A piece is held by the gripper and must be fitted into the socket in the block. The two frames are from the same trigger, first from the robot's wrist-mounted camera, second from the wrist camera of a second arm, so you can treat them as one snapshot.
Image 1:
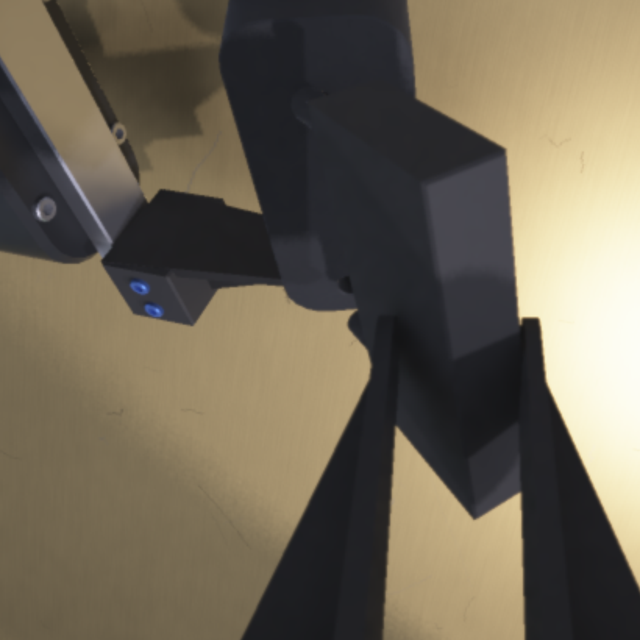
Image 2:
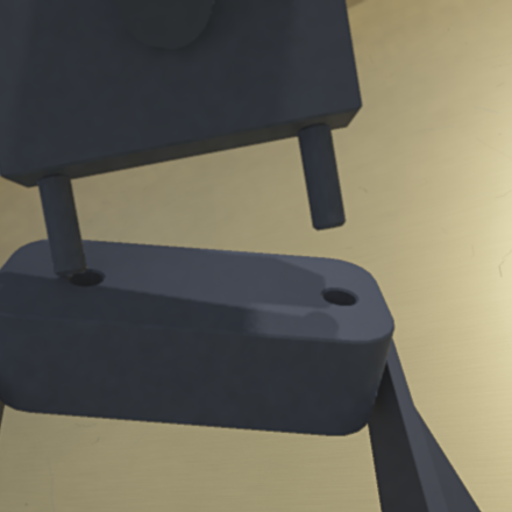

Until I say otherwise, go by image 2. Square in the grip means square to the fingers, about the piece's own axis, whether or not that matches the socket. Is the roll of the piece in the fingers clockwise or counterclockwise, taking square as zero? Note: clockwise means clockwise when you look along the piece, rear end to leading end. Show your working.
Across its leading end, its midline runs from (56, 277) to (346, 225)
Square in the fingers, that would run from (64, 276) to (348, 223)
So it's rolled about 8° counterclockwise
Answer: Counterclockwise
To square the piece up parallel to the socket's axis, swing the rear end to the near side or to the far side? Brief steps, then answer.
If it were straight, the piece would be seen about 65° from end-on
It's seen about 93° from end-on
Its rear end leans 93 - 65 = 28° to the far side, so its leading end points to the near side
Answer: Near side
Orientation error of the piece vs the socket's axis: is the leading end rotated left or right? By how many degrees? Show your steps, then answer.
Leading end at (198, 251)
20 mm back along its center line: (176, 123)
If it were straight, that would be at (206, 120)
The difference has a component of 32.4 px left
At about 6.85 px/mm, that's 32.4 / 6.85 = 4.7 mm
Its rear end leans asin(4.7 / 20) = 14° that way, so its leading end points right
Answer: Right, 14 degrees
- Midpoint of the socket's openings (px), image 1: (337, 208)
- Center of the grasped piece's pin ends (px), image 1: (335, 221)
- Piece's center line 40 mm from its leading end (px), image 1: (468, 344)
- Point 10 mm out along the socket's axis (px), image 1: (337, 250)
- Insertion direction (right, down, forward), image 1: [-0.12, -0.76, 0.63]
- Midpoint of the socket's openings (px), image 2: (212, 286)
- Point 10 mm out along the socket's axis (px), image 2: (217, 229)
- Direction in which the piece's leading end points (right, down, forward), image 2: [0.17, 0.98, 0.04]
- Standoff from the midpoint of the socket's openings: 6.0 mm
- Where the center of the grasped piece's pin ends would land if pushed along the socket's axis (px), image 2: (196, 285)
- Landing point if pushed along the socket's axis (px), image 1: (335, 196)
